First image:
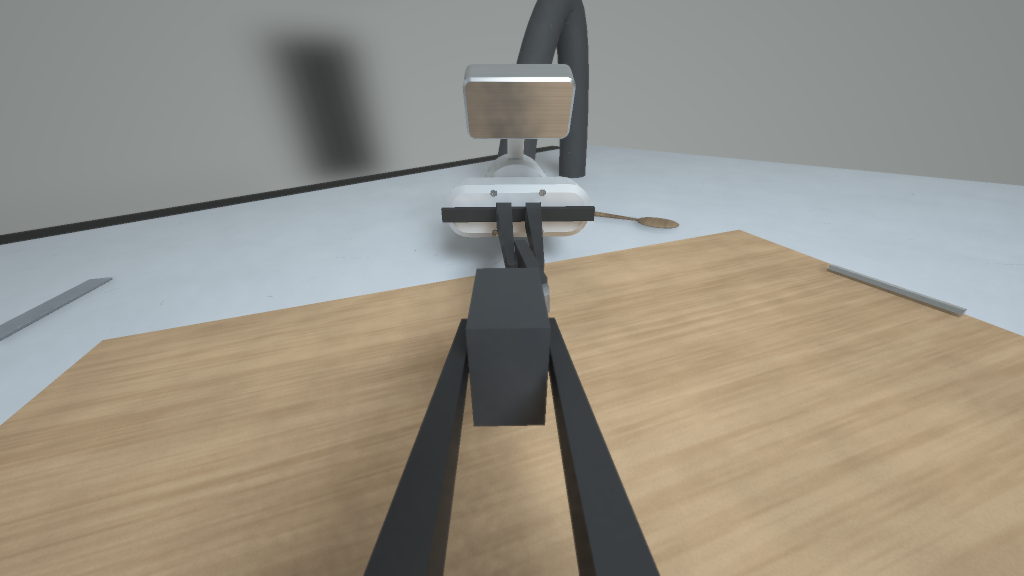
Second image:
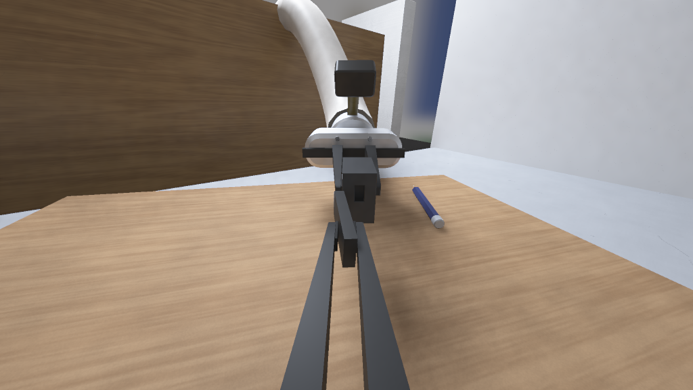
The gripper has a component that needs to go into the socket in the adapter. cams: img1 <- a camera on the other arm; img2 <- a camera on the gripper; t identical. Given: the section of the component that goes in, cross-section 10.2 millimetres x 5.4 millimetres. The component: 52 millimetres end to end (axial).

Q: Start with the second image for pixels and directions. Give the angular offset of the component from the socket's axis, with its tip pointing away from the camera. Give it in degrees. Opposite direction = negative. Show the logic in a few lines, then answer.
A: If it were straight, the component would be seen about 25° from end-on
It's seen about 27° from end-on
Its tail end leans 27 - 25 = 2° away from the camera, so its tip points towards the camera
Final answer: -2
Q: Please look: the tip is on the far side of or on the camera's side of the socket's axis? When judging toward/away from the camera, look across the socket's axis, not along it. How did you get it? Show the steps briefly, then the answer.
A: The second image: tip at (337, 197), socket at (359, 193)
The first image: tip at (544, 304), socket at (507, 300)
Let g be the gap along the axis, d the offset away from the second image's camera, and s the offset to the right in the second image
s ≈ -13.3 mm
In the second image it looks 0.6 mm out along the axis: 0.41 g + 0.91 d + 0.11 s = 0.6
In the first image it looks -1.5 mm out along the axis: 0.5 g - 0.87 d + 0.02 s = -1.5
Solving: g = 0.8 mm, d = 1.9 mm
Final answer: far side
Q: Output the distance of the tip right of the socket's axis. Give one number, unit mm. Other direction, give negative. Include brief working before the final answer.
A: Tip at (337, 197), socket at (359, 193)
Gap along the axis ≈ 0.8 mm
Pushed straight in, it lands at (337, 197)
Its miss has a component of 21.9 px left
Scale that way ≈ 1.65 px/mm
Offset = 21.9 / 1.65 = 13.3 mm
Final answer: -13.3
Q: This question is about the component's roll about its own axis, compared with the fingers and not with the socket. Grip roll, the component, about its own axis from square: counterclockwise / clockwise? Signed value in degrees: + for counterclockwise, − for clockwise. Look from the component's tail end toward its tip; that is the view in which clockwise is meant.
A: -3
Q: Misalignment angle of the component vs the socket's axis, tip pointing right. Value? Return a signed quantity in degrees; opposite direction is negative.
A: -8
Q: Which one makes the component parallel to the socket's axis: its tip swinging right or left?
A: right
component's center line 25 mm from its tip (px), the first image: (530, 276)
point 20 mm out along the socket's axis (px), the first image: (507, 276)
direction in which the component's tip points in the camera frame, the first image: [0.15, 0.44, -0.89]
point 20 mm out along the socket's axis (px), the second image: (361, 209)
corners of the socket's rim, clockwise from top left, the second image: (354, 185), (364, 185), (363, 201), (354, 201)
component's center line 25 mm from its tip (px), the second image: (342, 219)
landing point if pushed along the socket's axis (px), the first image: (544, 305)
